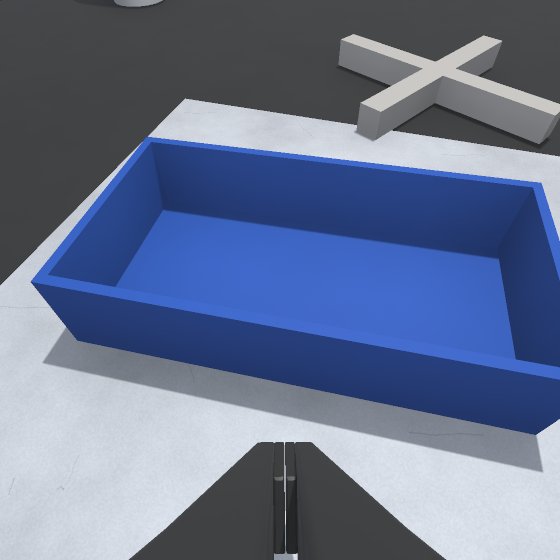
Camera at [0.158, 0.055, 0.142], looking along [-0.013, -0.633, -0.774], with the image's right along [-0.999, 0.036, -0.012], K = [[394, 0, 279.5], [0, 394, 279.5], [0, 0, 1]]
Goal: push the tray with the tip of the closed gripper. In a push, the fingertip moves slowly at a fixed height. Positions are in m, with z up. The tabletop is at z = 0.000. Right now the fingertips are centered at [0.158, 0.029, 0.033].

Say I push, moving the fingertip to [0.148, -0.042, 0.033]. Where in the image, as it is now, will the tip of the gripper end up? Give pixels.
[303, 264]

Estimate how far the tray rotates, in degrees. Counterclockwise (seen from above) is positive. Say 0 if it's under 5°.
0

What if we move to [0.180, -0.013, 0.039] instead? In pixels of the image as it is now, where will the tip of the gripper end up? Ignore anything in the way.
[205, 325]

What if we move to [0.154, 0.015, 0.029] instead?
[295, 422]
